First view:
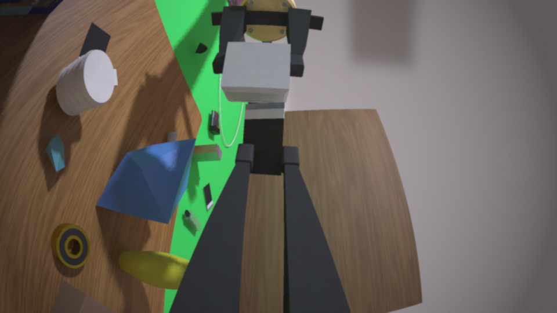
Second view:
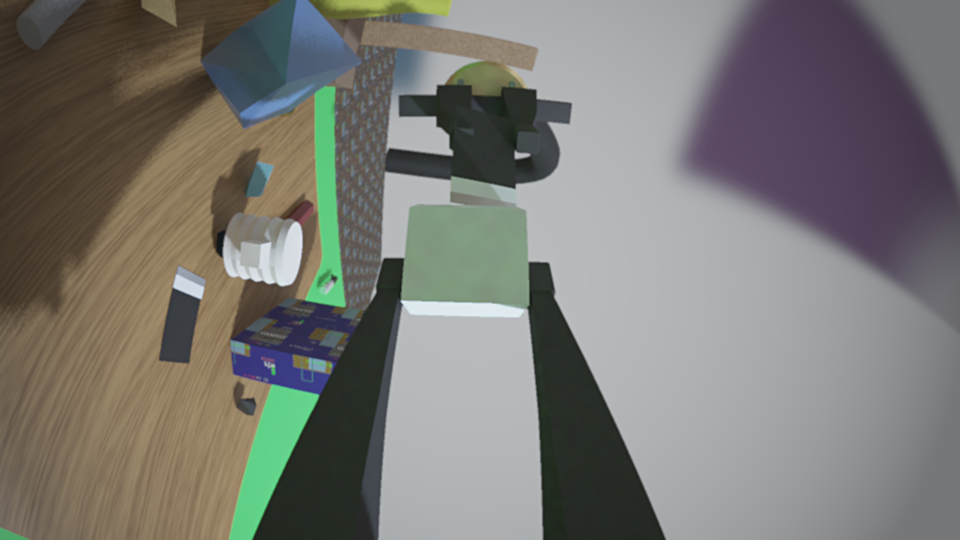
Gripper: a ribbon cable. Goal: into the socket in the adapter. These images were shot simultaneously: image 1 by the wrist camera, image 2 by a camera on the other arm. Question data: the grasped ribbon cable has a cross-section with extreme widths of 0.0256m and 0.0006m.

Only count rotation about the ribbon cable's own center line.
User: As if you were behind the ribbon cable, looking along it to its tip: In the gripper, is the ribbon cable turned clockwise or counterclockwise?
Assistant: Counterclockwise

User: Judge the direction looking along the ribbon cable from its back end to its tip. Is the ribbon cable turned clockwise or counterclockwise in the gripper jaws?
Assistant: Counterclockwise
